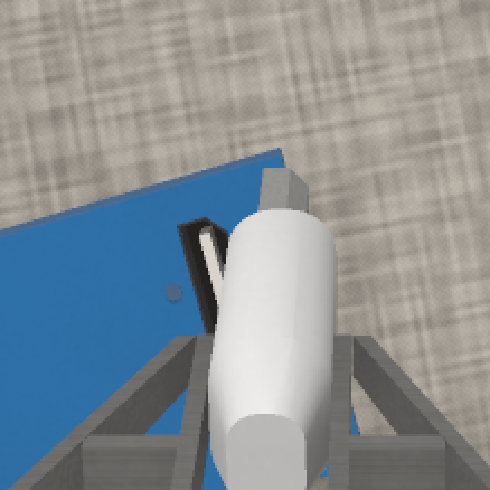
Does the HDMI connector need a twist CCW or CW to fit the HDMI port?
It needs a 15.2° twist CCW.
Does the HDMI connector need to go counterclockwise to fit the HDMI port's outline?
Yes
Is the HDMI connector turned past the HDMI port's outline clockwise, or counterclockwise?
clockwise
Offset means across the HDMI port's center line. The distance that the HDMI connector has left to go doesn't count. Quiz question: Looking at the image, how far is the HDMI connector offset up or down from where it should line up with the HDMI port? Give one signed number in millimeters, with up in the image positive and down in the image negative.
+10.8 mm
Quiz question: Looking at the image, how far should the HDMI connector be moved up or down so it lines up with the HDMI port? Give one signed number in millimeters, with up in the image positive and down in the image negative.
-10.8 mm
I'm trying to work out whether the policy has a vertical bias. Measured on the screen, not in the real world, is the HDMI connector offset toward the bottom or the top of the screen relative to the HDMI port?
Top
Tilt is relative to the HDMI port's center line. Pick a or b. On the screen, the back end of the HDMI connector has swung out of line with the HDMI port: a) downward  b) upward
a
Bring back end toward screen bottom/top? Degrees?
Toward screen top, 25.8°
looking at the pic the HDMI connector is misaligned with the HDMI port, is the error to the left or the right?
to the right
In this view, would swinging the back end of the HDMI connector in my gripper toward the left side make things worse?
Yes
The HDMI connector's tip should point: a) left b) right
a
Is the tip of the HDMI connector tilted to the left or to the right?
The tip is tilted to the right.
